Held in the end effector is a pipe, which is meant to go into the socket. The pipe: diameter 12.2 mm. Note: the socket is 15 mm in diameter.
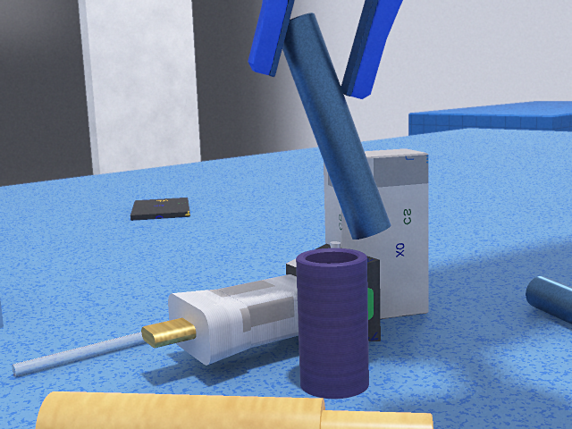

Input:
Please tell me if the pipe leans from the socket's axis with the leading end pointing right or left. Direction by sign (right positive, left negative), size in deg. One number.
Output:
19
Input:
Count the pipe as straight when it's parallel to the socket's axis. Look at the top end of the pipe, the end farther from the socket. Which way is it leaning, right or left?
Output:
Left
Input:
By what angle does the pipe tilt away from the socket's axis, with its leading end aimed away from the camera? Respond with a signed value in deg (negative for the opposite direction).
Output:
-1
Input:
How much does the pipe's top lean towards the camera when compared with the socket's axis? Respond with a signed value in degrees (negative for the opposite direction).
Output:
-1
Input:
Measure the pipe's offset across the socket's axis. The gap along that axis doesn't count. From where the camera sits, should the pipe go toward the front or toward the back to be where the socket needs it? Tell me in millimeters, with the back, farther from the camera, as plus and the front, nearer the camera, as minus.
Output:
-11.9 mm
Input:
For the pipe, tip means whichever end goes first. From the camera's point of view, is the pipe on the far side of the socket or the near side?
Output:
The far side
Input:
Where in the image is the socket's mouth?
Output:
(331, 256)
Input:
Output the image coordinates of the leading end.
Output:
(371, 231)
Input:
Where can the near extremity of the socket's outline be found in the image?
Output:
(330, 262)
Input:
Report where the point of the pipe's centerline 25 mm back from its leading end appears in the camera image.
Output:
(342, 153)
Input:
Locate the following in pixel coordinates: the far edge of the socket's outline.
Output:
(332, 249)
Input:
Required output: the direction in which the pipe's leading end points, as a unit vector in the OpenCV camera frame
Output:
[0.35, 0.93, 0.13]
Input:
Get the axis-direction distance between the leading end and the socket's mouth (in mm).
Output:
4.3
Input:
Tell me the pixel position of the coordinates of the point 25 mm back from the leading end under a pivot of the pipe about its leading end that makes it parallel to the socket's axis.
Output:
(370, 147)
